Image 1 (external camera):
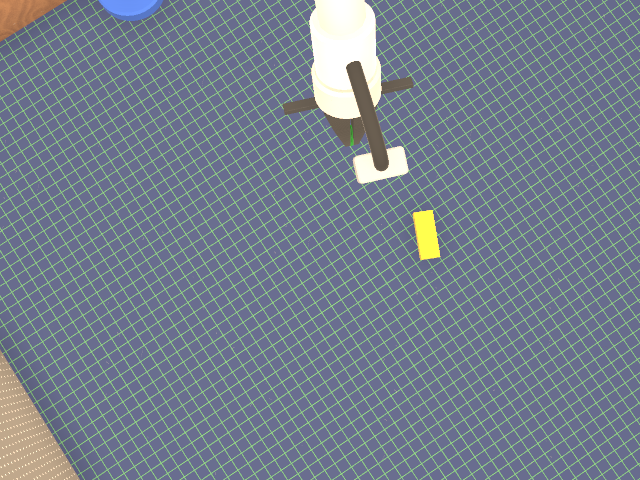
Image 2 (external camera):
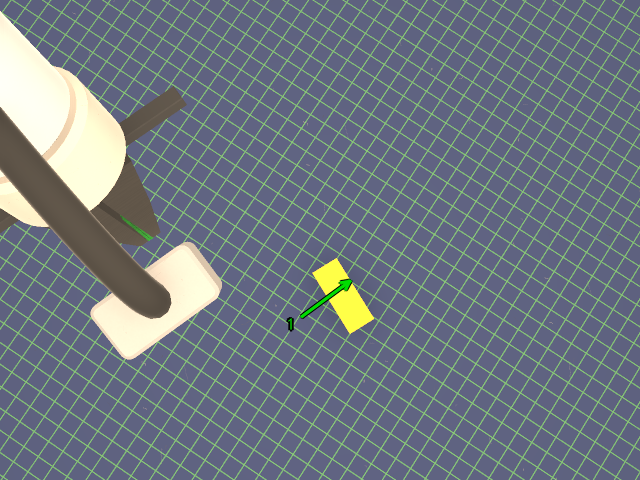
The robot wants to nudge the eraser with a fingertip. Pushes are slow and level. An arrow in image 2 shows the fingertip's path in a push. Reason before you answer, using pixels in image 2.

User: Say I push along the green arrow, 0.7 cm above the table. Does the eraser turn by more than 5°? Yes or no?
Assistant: Center of mass: (342, 295)
Path: (301, 316) to (349, 281)
Looking along the push, its line passes 0.6 cm left of the center of mass.
Pushing on the left turns it clockwise.
Answer: Yes
